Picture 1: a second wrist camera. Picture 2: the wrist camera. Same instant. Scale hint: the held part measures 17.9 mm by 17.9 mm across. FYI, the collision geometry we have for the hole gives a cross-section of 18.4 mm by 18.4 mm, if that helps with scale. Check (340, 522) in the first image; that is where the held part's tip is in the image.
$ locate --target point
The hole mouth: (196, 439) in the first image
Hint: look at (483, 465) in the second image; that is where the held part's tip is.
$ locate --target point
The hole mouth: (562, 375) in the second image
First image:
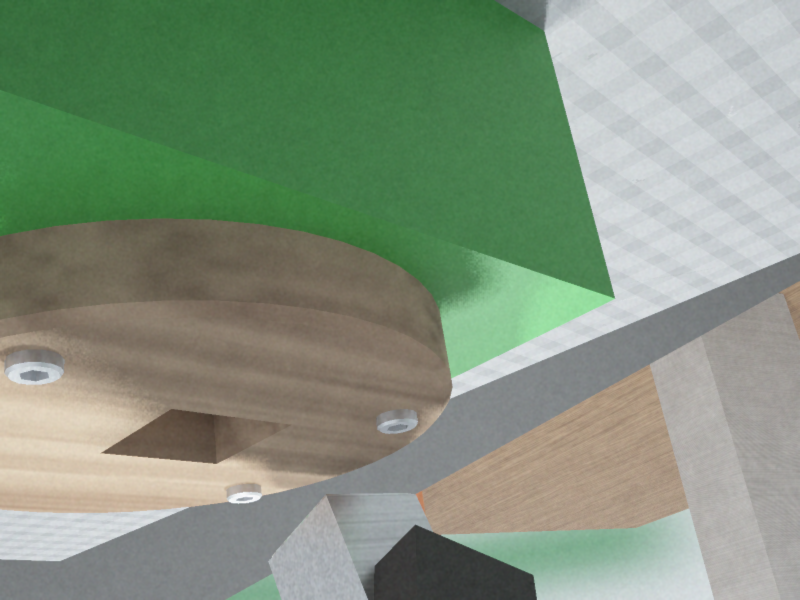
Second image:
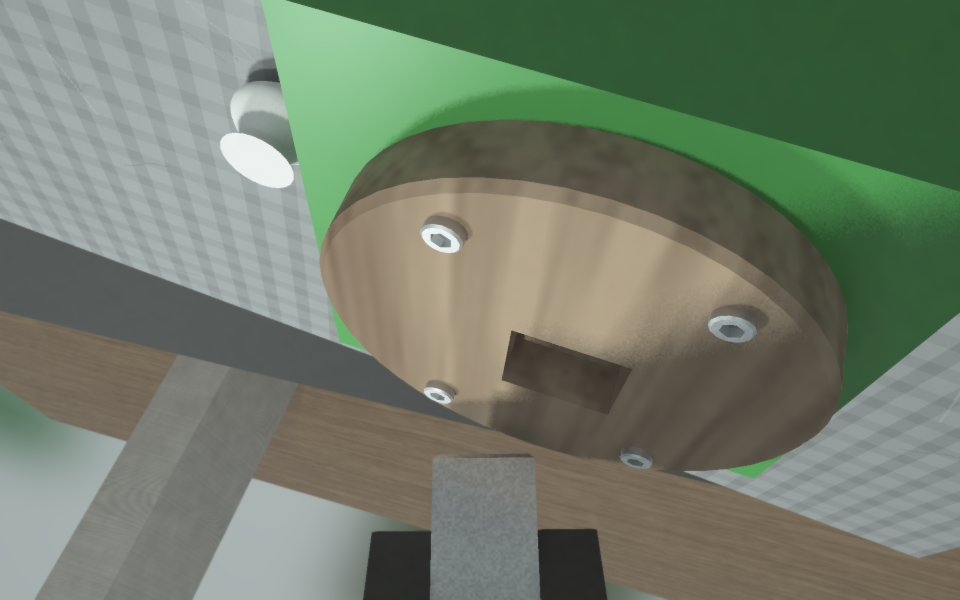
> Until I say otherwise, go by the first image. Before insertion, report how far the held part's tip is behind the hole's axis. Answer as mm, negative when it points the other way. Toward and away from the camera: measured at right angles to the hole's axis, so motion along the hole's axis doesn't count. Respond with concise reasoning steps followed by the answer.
The first image: tip at (340, 522), hole at (196, 439)
The second image: tip at (483, 465), hole at (562, 375)
Let g be the gap along the axis, d the offset away from the first image's camera, and s the offset to the right in the first image
s ≈ 19.7 mm
In the first image it looks 15.0 mm out along the axis: 0.95 g + 0.31 d - 0.02 s = 15.0
In the second image it looks -9.0 mm across the axis (right is positive): -0.81 d + 0.59 s = -9.0
Solving: g = 7.9 mm, d = 25.5 mm
Final answer: 25.5

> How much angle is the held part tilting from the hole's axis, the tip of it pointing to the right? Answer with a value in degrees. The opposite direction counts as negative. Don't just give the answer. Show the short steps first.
Tip at (340, 522)
10 mm back along its center line: (363, 578)
If it were straight, that would be at (348, 586)
The difference has a component of 15.0 px to the right
At about 6.52 px/mm, that's 15.0 / 6.52 = 2.3 mm
Its back end leans asin(2.3 / 10) = 13° that way, so its tip points to the left
Final answer: -13

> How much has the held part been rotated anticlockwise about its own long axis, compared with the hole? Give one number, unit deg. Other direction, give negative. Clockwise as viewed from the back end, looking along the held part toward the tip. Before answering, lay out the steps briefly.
Across its tip, its midline runs from (299, 524) to (378, 520)
Matched to the hole, that would run from (301, 522) to (377, 522)
So it's rolled about 3° anticlockwise
Final answer: 3

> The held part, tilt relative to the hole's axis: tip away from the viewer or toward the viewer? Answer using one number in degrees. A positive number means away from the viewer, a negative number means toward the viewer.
14
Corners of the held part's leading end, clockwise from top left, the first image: (326, 494), (405, 492), (353, 547), (274, 552)
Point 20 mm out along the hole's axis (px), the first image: (204, 591)
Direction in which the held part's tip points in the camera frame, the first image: [-0.38, -0.73, 0.57]
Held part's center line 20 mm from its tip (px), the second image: (484, 578)
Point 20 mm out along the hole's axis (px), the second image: (525, 495)
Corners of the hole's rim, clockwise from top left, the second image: (511, 330), (632, 369), (607, 415), (501, 380)
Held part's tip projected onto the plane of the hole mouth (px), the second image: (496, 427)
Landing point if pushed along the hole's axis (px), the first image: (334, 473)
